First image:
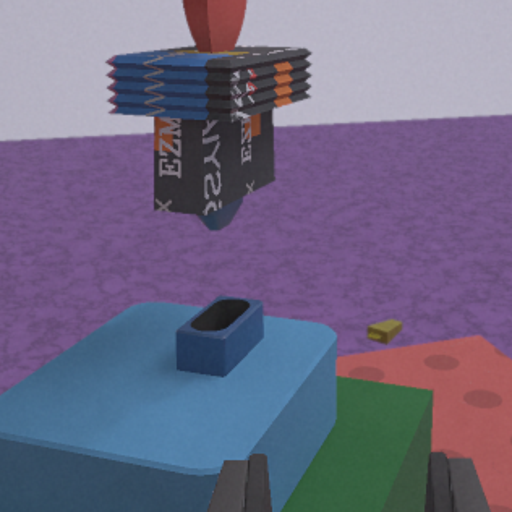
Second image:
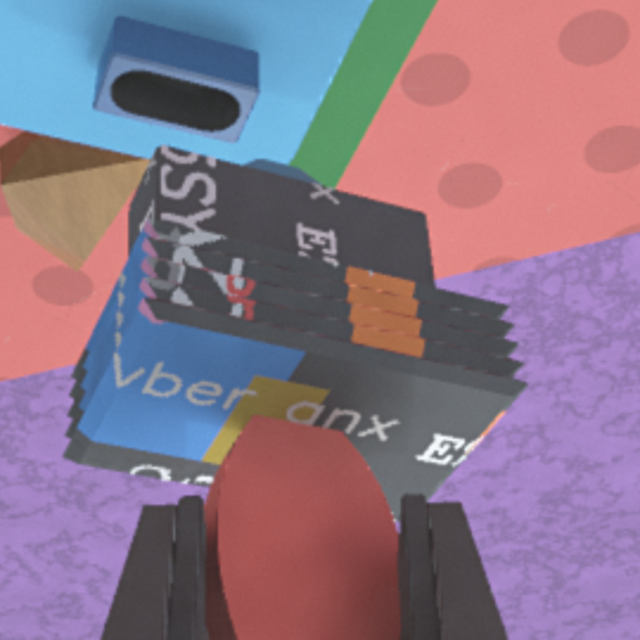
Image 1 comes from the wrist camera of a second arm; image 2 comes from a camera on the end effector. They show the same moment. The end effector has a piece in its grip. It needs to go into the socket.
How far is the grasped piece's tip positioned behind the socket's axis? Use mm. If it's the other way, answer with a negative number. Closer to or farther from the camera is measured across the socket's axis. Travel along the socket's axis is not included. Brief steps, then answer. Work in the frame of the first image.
The first image: tip at (219, 226), socket at (221, 314)
The second image: tip at (277, 170), socket at (176, 101)
Let g be the gap along the axis, d the offset away from the first image's camera, and s the offset to the right in the first image
s ≈ -0.1 mm
In the first image it looks 17.3 mm out along the axis: 0.93 g + 0.37 d = 17.3
In the second image it looks 12.0 mm across the axis (right is positive): 0.98 d + 0.18 s = 12.0
Solving: g = 13.7 mm, d = 12.3 mm
=> 12.3
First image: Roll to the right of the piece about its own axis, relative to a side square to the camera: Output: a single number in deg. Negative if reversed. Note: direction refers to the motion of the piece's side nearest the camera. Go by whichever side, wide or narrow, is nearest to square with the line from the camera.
-27
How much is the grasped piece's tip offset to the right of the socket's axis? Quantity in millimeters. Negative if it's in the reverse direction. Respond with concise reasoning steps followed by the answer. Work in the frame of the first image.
Tip at (219, 226), socket at (221, 314)
Gap along the axis ≈ 13.7 mm
Pushed straight in, it lands at (220, 291)
Its miss has a component of 0.6 px to the left
Scale that way ≈ 5.16 px/mm
Offset = 0.6 / 5.16 = 0.1 mm
=> -0.1
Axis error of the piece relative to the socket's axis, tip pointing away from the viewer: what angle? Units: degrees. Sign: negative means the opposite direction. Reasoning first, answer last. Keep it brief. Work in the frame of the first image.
If it were straight, the piece would be seen about 74° from end-on
It's seen about 75° from end-on
Its back end leans 75 - 74 = 1° away from the viewer, so its tip points toward the viewer
=> -1
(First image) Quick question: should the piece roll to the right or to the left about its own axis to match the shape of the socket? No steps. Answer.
right
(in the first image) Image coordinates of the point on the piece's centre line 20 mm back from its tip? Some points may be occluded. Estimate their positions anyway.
(217, 127)
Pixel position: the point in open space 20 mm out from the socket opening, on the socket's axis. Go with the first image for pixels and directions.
(219, 212)
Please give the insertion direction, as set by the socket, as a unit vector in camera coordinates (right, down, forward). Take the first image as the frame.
[-0.01, 0.98, 0.20]
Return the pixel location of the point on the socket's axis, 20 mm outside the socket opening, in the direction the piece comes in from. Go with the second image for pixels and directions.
(169, 220)
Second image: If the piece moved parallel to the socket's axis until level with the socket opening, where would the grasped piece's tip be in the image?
(274, 92)
